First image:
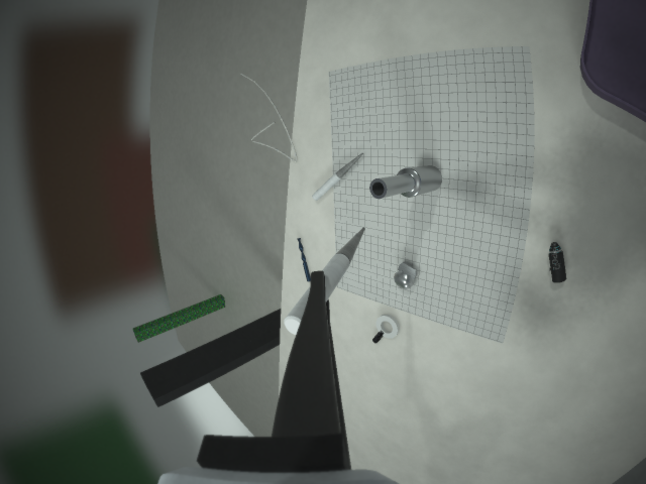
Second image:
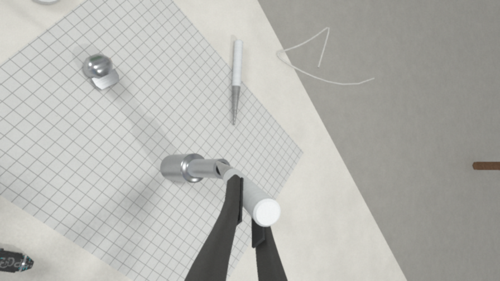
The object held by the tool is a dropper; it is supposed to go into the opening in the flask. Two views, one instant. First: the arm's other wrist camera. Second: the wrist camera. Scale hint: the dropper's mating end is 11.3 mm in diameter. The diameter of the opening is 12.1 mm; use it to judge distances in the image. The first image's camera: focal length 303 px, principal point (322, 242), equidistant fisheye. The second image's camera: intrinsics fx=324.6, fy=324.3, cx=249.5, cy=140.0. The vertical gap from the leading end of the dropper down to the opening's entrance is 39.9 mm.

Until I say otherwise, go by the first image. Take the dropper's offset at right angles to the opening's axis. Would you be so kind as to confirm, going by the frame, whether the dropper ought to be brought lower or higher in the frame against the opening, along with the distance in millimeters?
Higher, 27.7 mm

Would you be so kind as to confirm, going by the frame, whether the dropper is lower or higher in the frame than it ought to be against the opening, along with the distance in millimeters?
Lower, 27.7 mm

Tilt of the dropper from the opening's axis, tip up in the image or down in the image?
Up

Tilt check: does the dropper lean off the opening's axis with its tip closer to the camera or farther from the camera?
Farther

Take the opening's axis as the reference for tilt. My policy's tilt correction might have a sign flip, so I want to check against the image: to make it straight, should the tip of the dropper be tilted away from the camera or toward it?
The tip should be tilted toward the camera.

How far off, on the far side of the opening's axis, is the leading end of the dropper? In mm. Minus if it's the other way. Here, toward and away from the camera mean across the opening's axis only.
-4.3
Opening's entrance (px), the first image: (378, 188)
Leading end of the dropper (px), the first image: (363, 228)
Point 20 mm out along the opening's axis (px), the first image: (364, 191)
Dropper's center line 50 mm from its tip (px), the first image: (341, 260)
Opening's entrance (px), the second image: (221, 168)
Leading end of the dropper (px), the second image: (217, 162)
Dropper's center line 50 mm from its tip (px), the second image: (232, 177)
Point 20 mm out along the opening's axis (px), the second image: (234, 169)
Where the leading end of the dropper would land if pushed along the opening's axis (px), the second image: (193, 162)
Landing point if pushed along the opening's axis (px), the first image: (391, 218)

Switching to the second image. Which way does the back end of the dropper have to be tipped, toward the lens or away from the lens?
Away from the lens

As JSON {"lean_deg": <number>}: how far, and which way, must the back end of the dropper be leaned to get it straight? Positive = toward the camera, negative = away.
{"lean_deg": -19}
